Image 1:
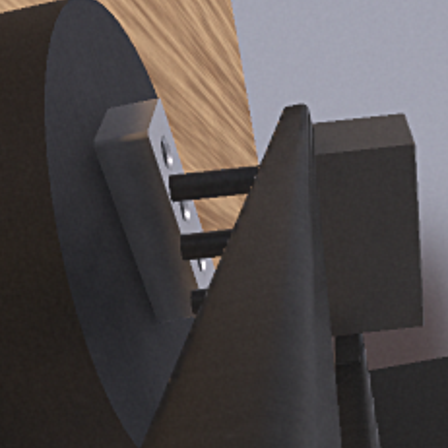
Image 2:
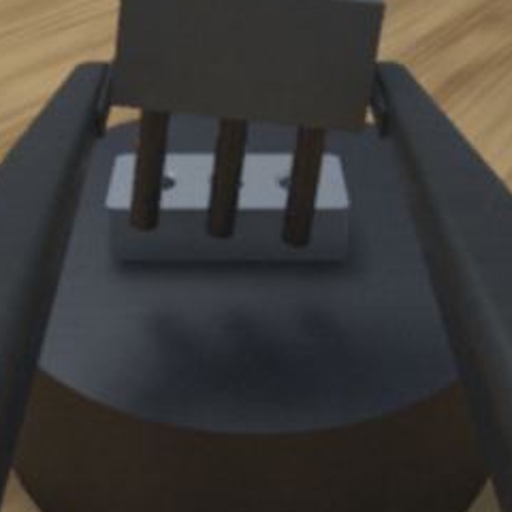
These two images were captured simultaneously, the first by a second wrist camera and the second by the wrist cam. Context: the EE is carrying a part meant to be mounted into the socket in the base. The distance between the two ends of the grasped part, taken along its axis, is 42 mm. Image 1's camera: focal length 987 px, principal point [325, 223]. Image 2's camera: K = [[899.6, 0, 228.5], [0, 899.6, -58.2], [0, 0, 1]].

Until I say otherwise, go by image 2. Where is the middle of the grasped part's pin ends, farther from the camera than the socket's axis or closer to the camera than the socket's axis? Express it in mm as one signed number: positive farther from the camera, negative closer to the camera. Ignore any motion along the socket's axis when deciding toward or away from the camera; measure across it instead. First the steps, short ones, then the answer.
Image 2: leading end at [219, 230], socket at [227, 180]
Image 1: leading end at [182, 247], socket at [184, 207]
Let g be the gap along the axis, d the offset away from image 2's camera, and s the offset to the right in image 2
s ≈ -1.3 mm
In image 2 it looks -7.7 mm out along the axis: 0.85 g + 0.53 d = -7.7
In image 1 it looks 6.9 mm across the axis (down is positive): -0.46 d + 0.89 s = 6.9
Solving: g = 1.9 mm, d = -17.5 mm
So: -17.5
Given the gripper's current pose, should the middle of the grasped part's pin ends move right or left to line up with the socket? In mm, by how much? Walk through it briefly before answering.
Leading end at [219, 230], socket at [227, 180]
Gap along the axis ≈ 1.9 mm
Pushed straight in, it lands at [219, 241]
Its miss has a component of 7.8 px left
Scale that way ≈ 5.98 px/mm
Offset = 7.8 / 5.98 = 1.3 mm
So: 1.3 mm right
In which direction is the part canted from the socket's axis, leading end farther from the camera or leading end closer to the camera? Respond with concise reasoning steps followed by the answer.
If it were straight, the part would be seen about 55° from end-on
It's seen about 58° from end-on
Its back end leans 58 - 55 = 3° farther from the camera, so its leading end points closer to the camera
So: closer
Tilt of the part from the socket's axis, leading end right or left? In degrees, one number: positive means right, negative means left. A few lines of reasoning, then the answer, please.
Leading end at [219, 230]
30 mm back along its center line: [243, 52]
If it were straight, that would be at [219, 55]
The difference has a component of 24.3 px right
At about 6.74 px/mm, that's 24.3 / 6.74 = 3.6 mm
Its back end leans asin(3.6 / 30) = 7° that way, so its leading end points left
So: -7
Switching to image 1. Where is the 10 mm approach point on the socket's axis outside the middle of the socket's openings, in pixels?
[233, 198]
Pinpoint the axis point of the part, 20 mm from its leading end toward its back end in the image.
[292, 235]
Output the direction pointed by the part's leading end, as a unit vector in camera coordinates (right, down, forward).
[-0.99, 0.11, -0.01]
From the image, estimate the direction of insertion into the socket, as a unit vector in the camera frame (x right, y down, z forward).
[-0.98, 0.19, 0.09]
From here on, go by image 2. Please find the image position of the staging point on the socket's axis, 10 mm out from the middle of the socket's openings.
[227, 129]
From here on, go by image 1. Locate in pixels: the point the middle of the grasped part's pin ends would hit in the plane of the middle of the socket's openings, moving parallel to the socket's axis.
[172, 249]
